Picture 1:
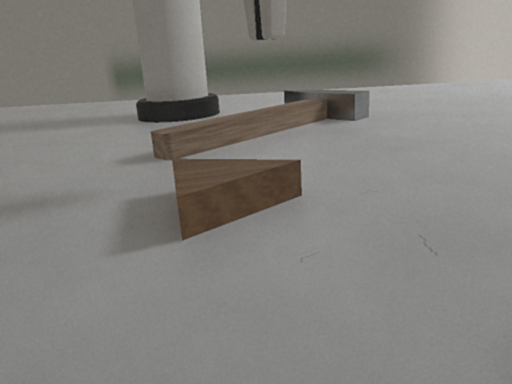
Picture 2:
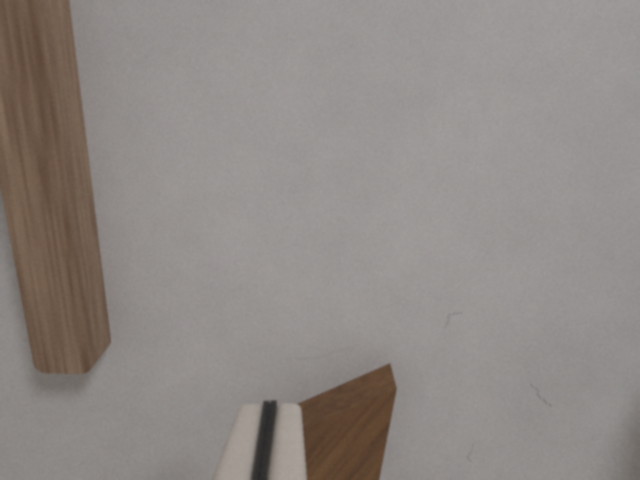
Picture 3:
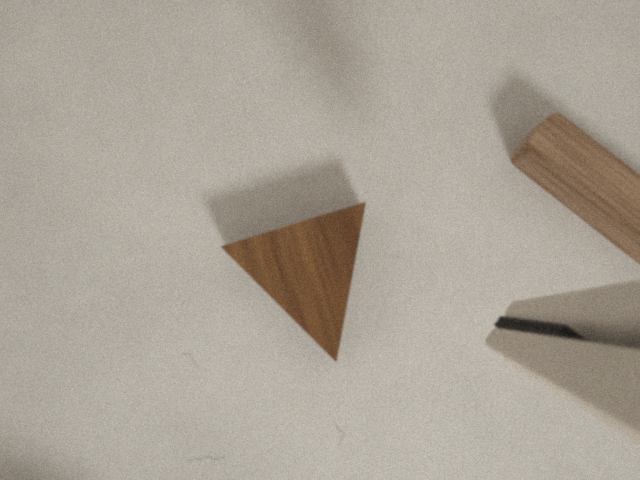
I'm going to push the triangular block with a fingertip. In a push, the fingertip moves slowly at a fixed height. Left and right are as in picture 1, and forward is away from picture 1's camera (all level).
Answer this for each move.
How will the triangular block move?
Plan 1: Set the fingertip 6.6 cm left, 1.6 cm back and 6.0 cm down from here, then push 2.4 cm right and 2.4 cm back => It slides along with almost no turn.
